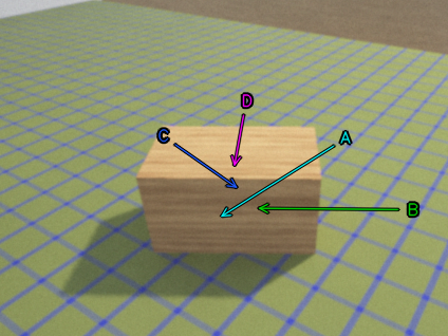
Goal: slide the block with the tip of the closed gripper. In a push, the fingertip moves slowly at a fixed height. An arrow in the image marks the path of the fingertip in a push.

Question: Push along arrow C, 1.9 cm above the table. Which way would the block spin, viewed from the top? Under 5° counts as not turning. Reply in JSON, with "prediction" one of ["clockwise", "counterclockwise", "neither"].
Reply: {"prediction": "counterclockwise"}
